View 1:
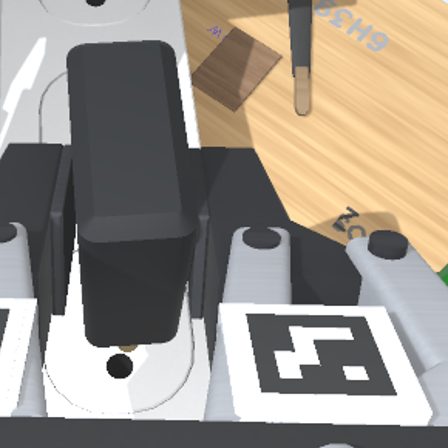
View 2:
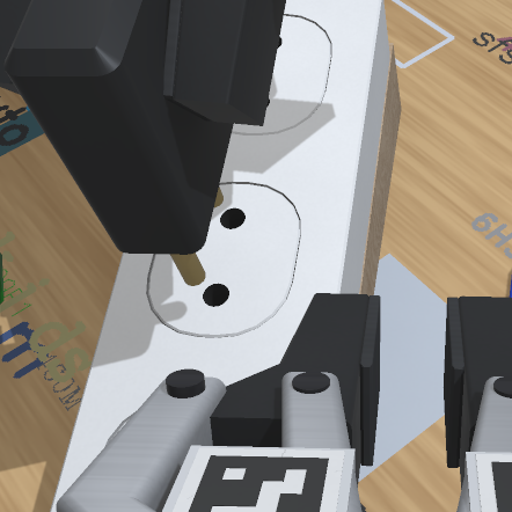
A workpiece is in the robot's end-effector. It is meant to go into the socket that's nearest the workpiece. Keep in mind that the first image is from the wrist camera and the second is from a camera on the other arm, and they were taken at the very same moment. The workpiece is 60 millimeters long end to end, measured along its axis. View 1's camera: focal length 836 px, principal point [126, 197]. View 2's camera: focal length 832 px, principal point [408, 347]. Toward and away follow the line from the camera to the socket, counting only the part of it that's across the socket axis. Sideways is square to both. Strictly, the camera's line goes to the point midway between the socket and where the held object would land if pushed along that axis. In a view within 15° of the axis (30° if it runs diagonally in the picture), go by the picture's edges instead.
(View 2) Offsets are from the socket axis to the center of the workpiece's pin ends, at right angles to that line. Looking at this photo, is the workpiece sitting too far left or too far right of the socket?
It's sitting too far left.
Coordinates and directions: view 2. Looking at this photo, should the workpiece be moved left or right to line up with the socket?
It should be moved right.
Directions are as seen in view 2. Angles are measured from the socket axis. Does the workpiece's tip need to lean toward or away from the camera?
It needs to lean away from the camera.
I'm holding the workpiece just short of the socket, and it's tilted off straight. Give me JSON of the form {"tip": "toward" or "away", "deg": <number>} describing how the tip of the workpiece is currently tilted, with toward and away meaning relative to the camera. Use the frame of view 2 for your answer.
{"tip": "toward", "deg": 3}
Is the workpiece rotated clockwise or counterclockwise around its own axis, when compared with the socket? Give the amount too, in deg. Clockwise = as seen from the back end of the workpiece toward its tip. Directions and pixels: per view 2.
1° counterclockwise
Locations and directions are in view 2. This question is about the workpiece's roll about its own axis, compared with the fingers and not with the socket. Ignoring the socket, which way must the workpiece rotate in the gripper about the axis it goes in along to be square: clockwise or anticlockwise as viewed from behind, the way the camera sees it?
clockwise
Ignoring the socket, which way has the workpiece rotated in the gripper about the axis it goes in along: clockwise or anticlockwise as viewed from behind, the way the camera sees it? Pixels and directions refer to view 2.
anticlockwise
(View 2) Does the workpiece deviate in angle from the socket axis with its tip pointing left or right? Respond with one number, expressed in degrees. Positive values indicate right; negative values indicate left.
-1
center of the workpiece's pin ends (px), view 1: [123, 297]
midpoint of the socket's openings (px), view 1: [116, 322]
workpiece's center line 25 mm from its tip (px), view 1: [125, 240]
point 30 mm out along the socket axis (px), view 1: [116, 252]
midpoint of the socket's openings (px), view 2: [224, 255]
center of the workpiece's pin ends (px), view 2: [205, 238]
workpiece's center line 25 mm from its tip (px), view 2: [164, 152]
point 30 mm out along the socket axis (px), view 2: [180, 164]
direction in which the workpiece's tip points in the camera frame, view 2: [0.07, 0.49, 0.87]
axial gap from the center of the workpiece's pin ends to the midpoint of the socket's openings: 9 mm
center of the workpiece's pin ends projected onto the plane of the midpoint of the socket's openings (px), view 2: [216, 261]
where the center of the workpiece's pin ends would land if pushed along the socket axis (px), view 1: [123, 315]
